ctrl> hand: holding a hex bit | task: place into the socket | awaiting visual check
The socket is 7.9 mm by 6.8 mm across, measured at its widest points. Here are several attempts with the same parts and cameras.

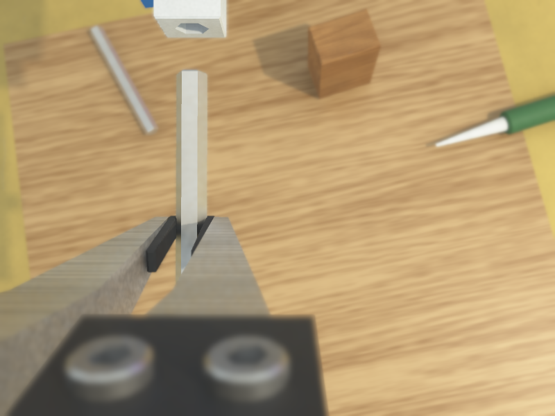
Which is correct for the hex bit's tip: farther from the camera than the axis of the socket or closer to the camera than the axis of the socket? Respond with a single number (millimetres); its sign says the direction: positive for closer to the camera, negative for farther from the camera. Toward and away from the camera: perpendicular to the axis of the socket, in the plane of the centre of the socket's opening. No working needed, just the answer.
0.0

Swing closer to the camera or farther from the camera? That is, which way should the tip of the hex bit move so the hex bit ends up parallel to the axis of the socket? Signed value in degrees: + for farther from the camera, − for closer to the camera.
0.0
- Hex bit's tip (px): (191, 72)

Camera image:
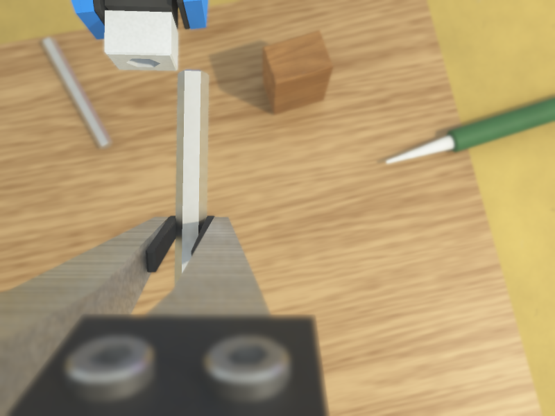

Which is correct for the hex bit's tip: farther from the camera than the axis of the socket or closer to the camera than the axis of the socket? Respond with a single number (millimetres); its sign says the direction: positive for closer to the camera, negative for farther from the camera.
4.6

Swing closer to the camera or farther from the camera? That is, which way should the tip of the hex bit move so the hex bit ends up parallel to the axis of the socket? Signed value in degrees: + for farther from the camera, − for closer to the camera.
0.4
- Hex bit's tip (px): (193, 72)

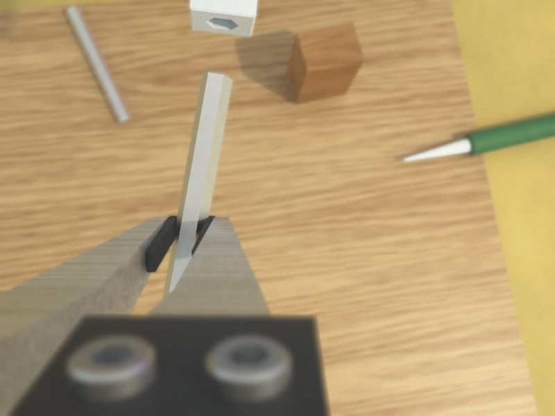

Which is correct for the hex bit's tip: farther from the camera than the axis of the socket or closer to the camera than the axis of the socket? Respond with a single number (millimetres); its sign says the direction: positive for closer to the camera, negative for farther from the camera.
0.0

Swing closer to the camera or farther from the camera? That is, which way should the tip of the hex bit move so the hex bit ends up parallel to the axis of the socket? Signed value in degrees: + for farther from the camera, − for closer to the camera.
-0.1
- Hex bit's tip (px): (217, 75)

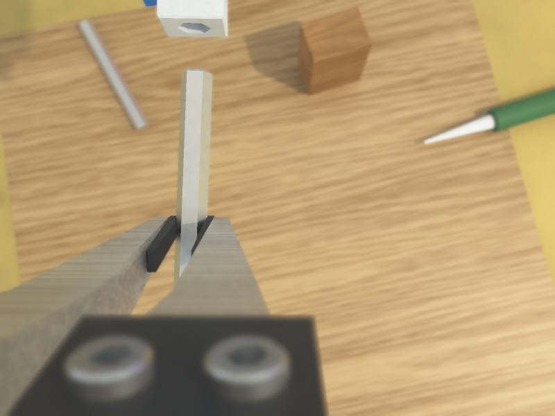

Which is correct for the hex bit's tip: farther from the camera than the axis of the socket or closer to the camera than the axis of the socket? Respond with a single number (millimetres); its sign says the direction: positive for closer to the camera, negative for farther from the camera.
1.9

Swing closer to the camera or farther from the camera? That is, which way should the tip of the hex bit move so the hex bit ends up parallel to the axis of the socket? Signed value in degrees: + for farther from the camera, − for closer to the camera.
1.0
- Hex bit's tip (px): (197, 72)

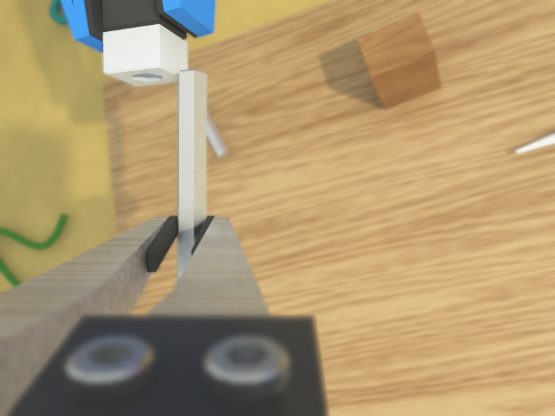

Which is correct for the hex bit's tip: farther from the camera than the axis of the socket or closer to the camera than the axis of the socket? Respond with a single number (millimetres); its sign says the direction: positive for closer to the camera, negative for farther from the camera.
6.1

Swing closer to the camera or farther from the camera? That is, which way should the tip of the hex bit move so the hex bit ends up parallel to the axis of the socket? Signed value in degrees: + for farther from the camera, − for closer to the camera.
0.5
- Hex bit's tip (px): (191, 72)

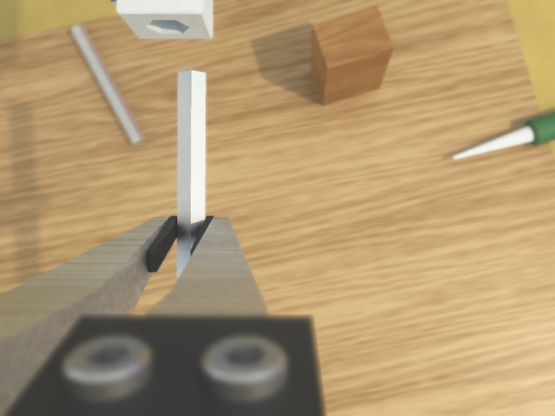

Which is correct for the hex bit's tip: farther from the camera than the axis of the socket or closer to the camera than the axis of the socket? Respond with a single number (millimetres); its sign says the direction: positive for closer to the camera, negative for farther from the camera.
-25.6

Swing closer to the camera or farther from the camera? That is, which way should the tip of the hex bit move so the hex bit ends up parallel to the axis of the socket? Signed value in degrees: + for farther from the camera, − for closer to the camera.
0.7
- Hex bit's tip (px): (192, 72)

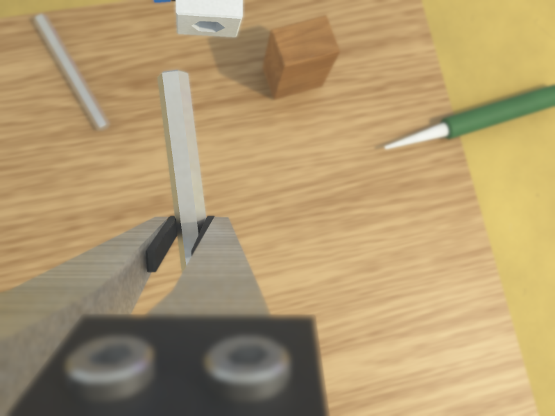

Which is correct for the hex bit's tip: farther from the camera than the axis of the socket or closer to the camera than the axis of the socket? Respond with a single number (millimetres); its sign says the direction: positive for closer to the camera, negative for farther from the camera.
0.2
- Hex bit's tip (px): (172, 73)
